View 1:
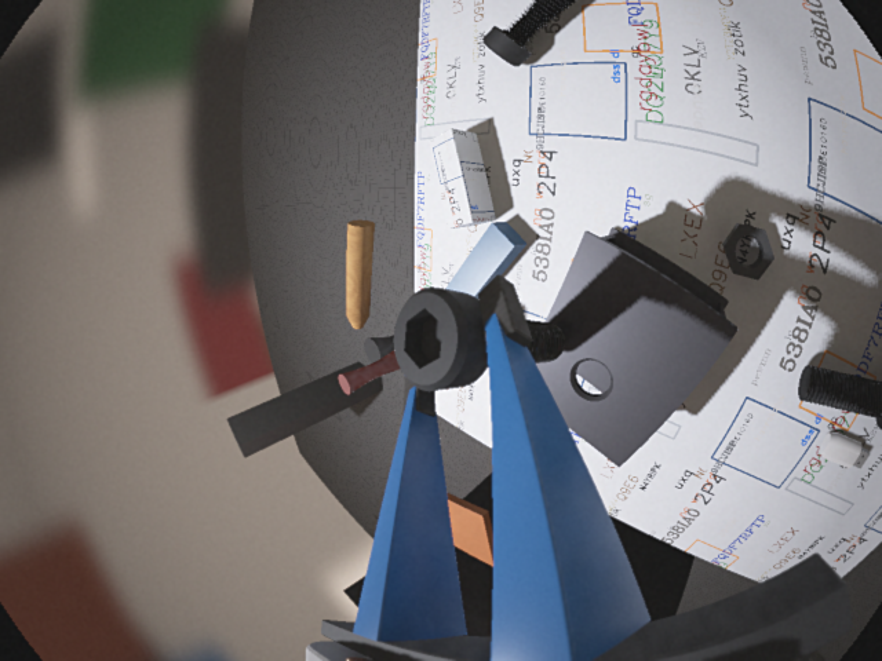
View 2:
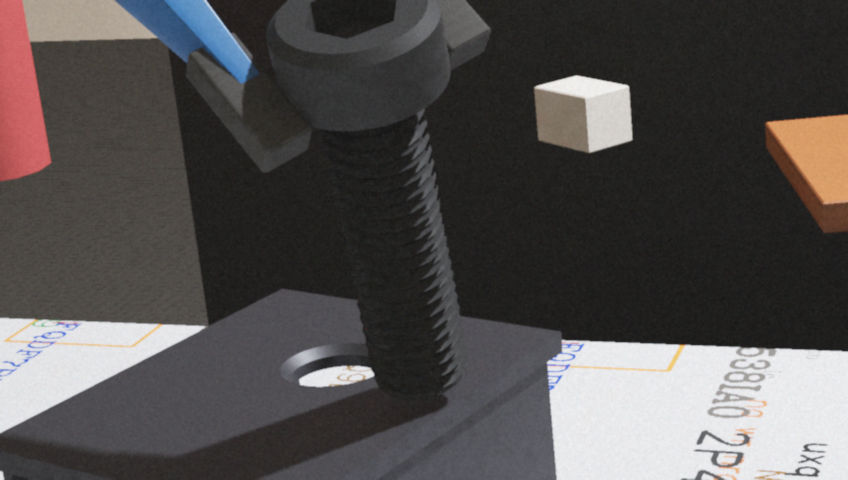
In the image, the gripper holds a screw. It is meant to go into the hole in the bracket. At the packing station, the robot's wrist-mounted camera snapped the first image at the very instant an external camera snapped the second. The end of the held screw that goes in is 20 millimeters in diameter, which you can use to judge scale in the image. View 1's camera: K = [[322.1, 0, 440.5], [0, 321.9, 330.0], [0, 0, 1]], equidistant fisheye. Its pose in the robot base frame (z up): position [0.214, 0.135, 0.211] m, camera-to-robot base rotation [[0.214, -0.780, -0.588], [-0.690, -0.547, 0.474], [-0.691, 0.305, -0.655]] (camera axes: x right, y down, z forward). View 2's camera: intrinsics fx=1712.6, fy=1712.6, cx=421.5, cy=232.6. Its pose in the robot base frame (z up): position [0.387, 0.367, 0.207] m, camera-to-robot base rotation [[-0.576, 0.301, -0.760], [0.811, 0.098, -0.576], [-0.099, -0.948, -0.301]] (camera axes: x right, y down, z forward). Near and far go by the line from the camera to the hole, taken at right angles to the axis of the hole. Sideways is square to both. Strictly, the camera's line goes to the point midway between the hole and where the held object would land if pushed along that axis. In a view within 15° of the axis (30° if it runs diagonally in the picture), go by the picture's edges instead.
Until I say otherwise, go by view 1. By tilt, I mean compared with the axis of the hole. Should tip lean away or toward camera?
toward

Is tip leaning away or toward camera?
away

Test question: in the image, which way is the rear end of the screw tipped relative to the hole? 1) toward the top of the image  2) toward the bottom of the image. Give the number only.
1

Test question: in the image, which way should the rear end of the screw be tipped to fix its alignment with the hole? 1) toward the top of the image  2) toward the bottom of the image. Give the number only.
2
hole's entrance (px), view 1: [591, 380]
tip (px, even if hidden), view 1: [548, 342]
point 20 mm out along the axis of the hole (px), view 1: [576, 399]
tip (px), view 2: [420, 369]
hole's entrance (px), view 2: [335, 364]
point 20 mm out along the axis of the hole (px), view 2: [325, 277]
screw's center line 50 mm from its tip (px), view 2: [382, 172]
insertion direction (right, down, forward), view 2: [0.10, 0.95, 0.30]
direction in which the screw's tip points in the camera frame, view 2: [0.14, 0.78, 0.61]
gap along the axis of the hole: 6 mm
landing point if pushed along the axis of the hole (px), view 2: [423, 396]
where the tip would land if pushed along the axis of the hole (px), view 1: [553, 338]

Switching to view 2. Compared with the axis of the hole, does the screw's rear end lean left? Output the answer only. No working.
yes

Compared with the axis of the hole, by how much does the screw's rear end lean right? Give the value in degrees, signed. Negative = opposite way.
-4

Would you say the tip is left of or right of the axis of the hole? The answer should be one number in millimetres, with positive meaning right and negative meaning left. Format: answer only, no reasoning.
18
